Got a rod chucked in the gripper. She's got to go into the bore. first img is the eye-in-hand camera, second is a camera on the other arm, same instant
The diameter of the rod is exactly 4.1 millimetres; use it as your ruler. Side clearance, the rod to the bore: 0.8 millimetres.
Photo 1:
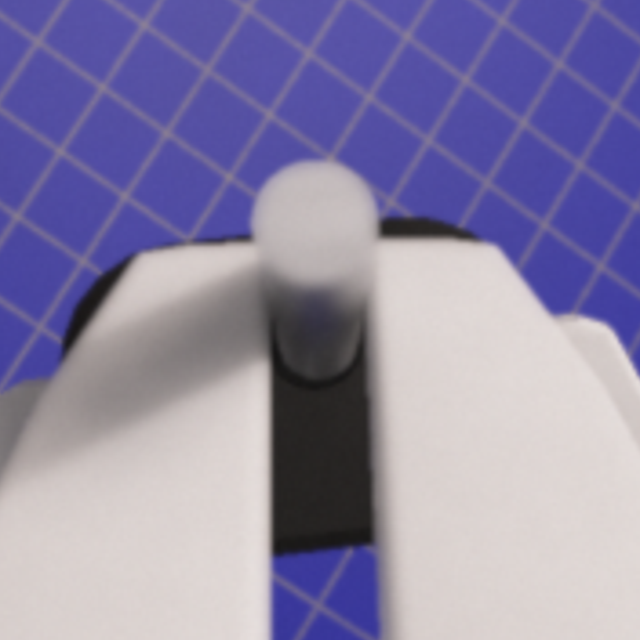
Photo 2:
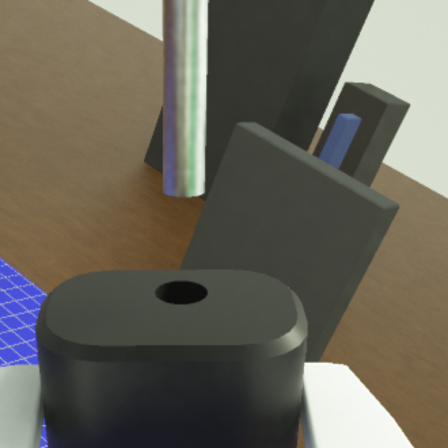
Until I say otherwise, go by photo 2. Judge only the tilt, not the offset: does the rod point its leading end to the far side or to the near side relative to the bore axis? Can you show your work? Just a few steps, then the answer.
If it were straight, the rod would be seen about 70° from end-on
It's seen about 74° from end-on
Its back end leans 74 - 70 = 4° to the far side, so its leading end points to the near side
Answer: Near side
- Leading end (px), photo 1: (318, 340)
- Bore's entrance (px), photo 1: (313, 341)
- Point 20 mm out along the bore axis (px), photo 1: (313, 338)
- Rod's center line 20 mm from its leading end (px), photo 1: (317, 301)
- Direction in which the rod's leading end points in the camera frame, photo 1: [0.01, 0.11, 0.99]
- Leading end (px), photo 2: (183, 191)
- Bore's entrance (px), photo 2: (181, 292)
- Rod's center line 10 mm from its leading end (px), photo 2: (184, 86)
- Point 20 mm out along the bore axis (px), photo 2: (181, 101)
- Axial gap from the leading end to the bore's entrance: 11.3 mm
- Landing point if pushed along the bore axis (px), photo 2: (183, 292)
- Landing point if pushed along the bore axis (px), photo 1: (317, 342)
